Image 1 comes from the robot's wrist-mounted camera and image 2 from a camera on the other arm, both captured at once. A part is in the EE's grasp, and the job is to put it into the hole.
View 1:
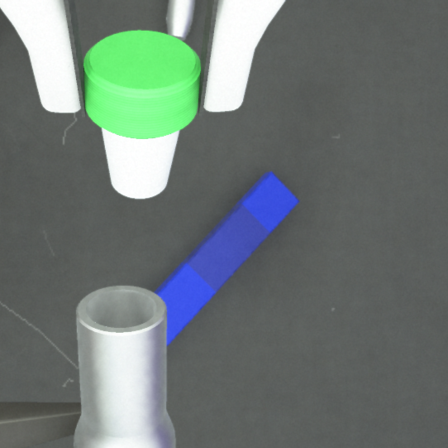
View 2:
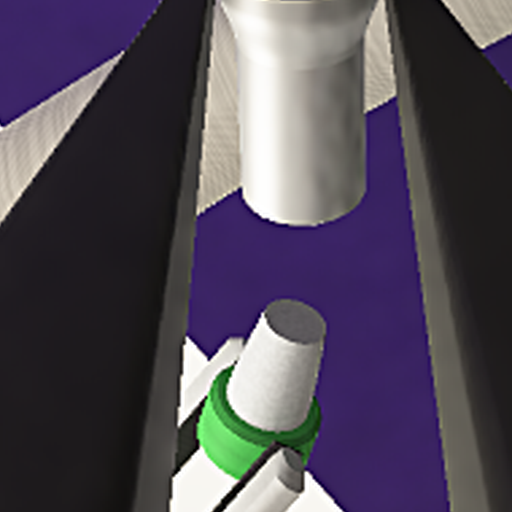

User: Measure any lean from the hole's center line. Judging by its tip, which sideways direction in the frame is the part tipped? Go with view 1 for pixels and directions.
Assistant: Left

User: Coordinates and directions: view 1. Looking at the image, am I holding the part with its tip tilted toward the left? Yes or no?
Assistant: Yes

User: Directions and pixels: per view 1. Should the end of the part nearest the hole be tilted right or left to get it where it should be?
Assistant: right

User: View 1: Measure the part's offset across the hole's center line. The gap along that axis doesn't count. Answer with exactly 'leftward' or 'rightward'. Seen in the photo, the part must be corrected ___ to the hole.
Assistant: leftward

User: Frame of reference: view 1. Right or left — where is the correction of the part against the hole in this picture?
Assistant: Left

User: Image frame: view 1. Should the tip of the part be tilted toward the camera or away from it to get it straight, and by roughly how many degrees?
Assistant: Toward the camera, 18°

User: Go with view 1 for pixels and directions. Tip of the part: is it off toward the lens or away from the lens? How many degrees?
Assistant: Away from the lens, 18°

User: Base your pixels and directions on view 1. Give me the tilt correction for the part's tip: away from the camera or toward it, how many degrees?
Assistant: Toward the camera, 18°

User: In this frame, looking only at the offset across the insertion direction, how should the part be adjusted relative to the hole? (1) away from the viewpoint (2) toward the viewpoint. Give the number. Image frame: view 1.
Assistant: 1

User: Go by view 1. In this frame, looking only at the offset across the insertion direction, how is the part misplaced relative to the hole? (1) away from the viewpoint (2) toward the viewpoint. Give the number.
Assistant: 2
